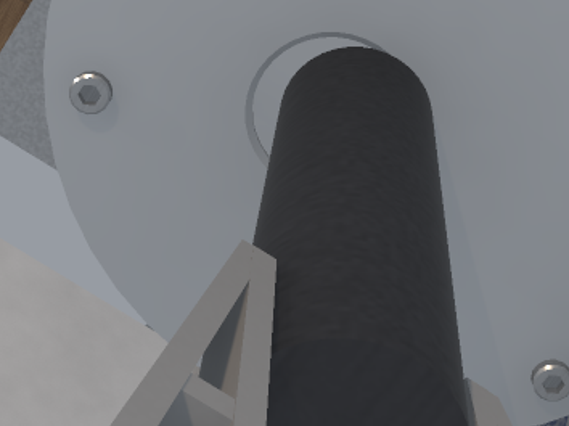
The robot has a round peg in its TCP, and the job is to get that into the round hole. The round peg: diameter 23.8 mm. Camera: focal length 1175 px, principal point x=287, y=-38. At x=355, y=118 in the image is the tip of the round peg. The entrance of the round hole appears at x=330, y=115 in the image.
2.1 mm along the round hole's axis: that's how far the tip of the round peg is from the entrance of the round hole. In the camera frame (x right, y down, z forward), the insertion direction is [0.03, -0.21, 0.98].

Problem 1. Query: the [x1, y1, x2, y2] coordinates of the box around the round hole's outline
[252, 39, 409, 189]
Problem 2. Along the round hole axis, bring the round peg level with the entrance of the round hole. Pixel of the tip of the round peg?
x=355, y=114
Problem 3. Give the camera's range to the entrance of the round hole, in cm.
18.7 cm
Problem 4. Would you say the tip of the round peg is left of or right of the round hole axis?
Right
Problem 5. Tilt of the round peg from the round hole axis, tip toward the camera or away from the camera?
Toward
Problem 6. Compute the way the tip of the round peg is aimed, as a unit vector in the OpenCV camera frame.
[0.07, -0.27, 0.96]
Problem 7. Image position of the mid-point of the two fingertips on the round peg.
x=351, y=347
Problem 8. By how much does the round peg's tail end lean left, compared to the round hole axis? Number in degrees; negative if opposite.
3
